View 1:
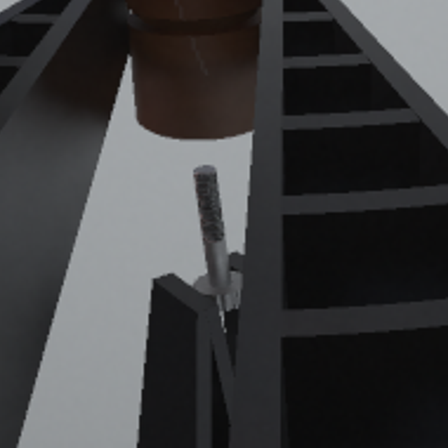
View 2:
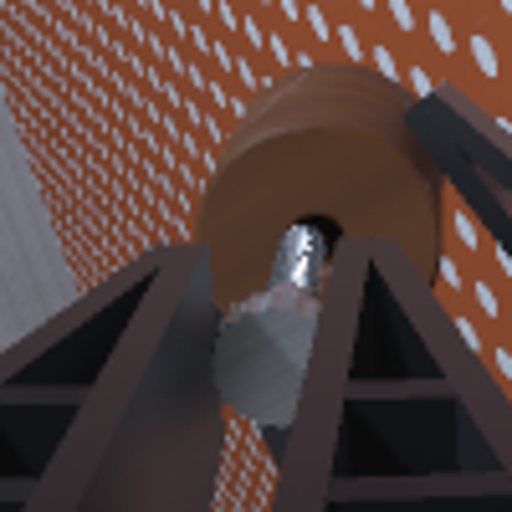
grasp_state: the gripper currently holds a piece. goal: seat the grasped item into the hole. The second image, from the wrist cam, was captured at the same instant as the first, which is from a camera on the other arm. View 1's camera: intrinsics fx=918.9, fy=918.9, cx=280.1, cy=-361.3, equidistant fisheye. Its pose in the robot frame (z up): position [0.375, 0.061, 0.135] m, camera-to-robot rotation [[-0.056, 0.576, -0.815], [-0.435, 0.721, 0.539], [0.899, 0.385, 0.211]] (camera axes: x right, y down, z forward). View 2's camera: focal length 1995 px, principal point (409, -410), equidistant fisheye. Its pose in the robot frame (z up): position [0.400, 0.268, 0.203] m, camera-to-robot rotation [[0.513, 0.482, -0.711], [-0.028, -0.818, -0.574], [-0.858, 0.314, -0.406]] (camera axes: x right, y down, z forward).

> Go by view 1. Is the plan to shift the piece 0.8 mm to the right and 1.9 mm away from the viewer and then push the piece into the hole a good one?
Not yet. That move goes the wrong way. Swing the piece's tail end 2 degrees to the left and 3 degrees away from the viewer, pivoting on its leading end. Move the piece 0.8 mm to the right and 1.9 mm toward the viewer. Then push it straight in.
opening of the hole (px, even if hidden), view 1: (206, 114)
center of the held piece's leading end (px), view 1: (204, 169)
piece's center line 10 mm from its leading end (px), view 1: (214, 238)
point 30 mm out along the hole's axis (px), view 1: (224, 315)
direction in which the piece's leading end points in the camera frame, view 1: [-0.10, -0.98, 0.18]
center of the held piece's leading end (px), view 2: (303, 247)
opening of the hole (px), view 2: (317, 243)
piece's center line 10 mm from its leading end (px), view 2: (290, 305)
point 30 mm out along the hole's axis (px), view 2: (280, 394)
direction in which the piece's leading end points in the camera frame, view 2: [0.02, -0.02, 1.00]
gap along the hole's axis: 8.3 mm
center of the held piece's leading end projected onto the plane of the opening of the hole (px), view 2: (312, 214)
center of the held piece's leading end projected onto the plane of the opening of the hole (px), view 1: (199, 109)
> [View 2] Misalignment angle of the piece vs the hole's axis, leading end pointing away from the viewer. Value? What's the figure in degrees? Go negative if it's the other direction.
-4
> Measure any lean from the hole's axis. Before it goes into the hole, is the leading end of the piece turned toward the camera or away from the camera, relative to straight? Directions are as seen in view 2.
toward
